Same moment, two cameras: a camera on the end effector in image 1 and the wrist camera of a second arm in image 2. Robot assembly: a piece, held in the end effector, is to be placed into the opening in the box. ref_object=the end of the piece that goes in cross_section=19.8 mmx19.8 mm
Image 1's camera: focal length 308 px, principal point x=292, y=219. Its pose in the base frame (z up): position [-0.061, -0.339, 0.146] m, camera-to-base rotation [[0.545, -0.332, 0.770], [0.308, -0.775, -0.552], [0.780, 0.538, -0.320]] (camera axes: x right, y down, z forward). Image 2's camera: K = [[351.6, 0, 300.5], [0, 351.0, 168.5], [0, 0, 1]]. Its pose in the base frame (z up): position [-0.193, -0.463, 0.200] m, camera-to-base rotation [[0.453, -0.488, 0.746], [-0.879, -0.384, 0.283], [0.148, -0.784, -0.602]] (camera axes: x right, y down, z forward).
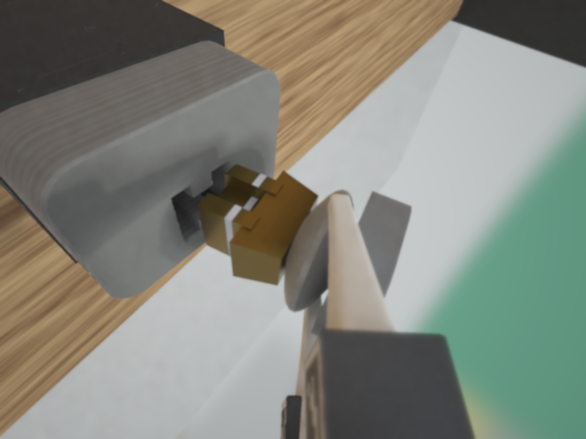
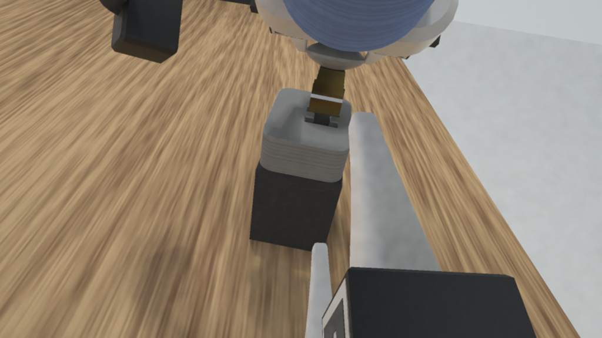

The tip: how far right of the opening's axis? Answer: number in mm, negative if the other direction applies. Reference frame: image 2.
0.0
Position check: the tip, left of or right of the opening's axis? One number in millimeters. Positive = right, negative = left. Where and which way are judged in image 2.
0.0
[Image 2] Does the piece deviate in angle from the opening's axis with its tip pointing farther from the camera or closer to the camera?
Closer
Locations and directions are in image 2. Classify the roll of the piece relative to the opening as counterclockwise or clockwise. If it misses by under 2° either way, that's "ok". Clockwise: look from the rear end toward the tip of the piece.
ok
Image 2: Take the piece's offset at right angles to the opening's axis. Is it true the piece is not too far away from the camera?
No
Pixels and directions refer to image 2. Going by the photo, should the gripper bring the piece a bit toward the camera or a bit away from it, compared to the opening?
A bit toward the camera, 2.4 mm.
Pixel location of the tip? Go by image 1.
x=219, y=204
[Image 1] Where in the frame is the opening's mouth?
x=206, y=203
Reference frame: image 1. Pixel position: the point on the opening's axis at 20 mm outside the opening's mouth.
x=253, y=238
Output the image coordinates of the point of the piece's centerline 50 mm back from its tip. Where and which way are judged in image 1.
x=368, y=271
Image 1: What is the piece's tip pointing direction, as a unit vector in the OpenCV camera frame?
[-0.90, -0.39, 0.19]
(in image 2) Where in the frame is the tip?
x=323, y=110
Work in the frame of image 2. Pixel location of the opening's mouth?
x=322, y=116
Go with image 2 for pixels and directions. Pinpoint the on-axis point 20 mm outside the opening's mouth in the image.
x=328, y=88
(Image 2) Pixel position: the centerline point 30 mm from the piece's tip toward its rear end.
x=333, y=63
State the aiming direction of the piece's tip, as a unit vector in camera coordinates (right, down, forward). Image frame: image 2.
[-0.17, 0.90, 0.40]
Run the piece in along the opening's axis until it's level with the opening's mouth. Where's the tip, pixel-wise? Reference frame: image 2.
x=322, y=114
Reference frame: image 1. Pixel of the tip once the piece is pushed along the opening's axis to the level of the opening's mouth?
x=212, y=199
